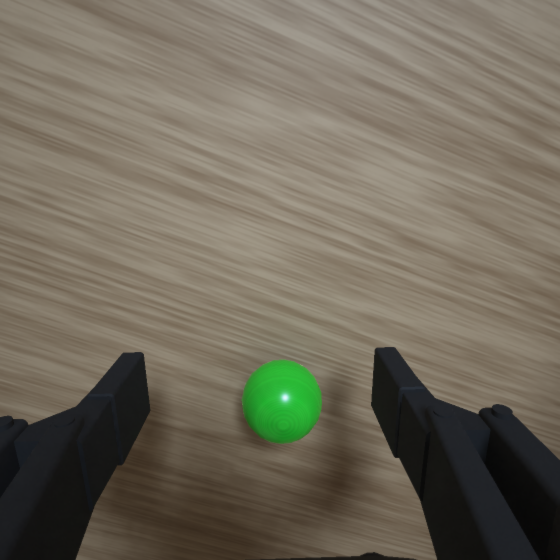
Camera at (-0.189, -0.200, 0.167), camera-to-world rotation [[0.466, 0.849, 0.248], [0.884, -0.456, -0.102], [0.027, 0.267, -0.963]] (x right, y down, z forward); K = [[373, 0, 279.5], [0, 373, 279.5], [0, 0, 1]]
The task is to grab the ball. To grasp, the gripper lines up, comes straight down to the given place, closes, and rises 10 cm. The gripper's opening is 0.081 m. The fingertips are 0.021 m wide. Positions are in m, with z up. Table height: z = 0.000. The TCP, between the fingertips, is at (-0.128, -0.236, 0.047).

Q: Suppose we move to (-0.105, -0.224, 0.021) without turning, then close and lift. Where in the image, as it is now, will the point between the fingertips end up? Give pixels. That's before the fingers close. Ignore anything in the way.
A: (311, 379)

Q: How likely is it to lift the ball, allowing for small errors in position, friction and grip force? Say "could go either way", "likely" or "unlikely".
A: likely
